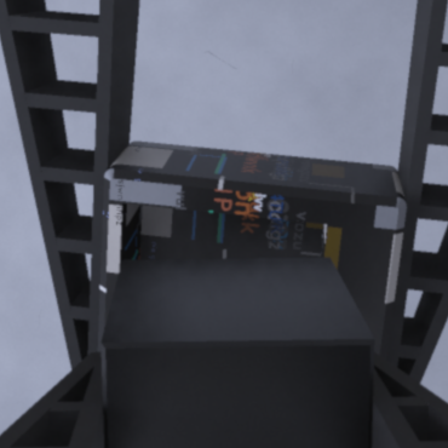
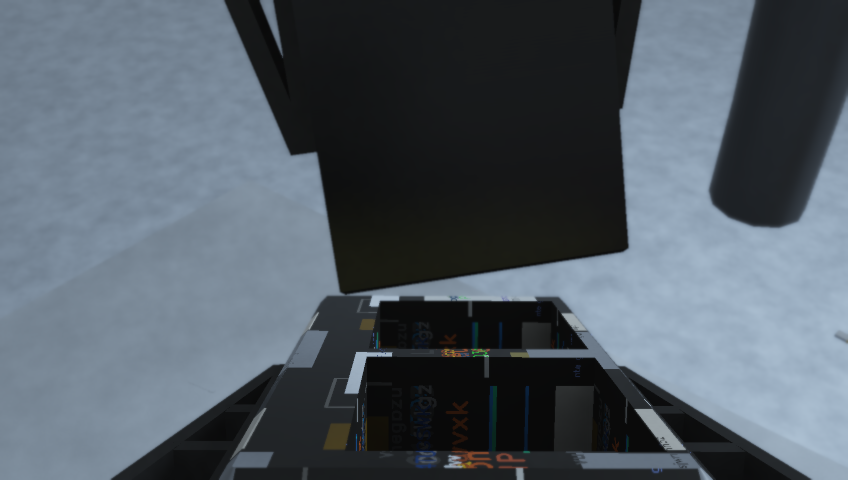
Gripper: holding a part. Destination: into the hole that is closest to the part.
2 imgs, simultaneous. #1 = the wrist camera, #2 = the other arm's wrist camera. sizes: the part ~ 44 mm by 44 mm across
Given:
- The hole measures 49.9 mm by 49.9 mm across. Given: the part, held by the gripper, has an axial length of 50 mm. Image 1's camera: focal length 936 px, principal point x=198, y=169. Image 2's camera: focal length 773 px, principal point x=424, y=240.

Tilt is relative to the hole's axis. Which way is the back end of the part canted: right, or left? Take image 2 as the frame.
It's canted left.
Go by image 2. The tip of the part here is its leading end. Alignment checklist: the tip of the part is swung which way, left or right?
right
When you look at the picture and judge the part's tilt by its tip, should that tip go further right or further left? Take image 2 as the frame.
The tip should go further left.
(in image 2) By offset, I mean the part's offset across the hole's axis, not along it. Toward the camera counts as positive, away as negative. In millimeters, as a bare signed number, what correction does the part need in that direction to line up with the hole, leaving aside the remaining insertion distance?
-3.3
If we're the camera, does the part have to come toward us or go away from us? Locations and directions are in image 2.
away from us
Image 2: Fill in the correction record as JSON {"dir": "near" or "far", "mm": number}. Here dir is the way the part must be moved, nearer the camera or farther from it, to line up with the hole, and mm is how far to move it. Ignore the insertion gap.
{"dir": "far", "mm": 3.3}
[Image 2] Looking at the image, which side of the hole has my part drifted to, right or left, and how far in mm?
Left, 5.2 mm
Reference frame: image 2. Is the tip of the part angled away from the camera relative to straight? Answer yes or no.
yes
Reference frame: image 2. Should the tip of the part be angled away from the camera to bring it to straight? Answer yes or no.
no
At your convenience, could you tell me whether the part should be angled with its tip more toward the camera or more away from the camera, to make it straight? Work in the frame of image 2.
Toward
